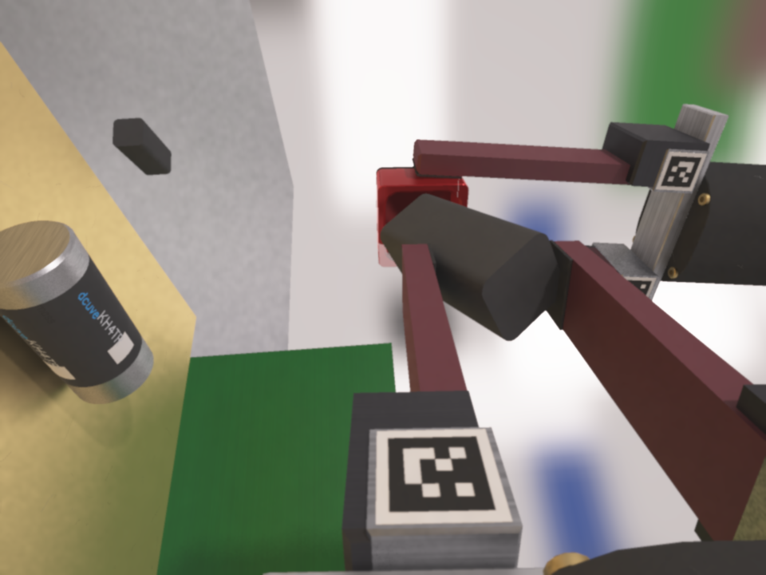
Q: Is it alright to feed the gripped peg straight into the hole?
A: No. Swing the gripped peg's rear end 28 degrees left, pivoting on its tip. Turn it 29 degrees clockwise, as seen from its rear end. Shift the gripped peg 3 mm right. Then slide it straight in.
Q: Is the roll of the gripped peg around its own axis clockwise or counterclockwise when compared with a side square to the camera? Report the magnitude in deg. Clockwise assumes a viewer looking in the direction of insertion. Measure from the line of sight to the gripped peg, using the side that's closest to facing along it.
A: Clockwise, 29 degrees
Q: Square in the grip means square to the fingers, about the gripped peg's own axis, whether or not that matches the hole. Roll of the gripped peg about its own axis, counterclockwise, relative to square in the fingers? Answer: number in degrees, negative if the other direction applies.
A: 30
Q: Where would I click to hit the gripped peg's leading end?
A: (417, 236)
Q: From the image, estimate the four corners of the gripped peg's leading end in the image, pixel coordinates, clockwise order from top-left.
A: (376, 232), (428, 189), (454, 240), (406, 282)
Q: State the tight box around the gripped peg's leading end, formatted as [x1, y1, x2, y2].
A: [376, 189, 454, 282]
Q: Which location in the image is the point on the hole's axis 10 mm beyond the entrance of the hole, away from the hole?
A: (424, 238)
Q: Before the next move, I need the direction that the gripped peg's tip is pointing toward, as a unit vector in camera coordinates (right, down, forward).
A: [-0.49, -0.35, 0.80]
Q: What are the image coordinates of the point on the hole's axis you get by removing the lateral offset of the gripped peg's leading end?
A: (424, 235)
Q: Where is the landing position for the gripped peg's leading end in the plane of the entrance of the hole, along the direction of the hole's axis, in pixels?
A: (415, 229)
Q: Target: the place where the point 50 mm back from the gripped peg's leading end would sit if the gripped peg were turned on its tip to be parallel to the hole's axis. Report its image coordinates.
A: (433, 305)
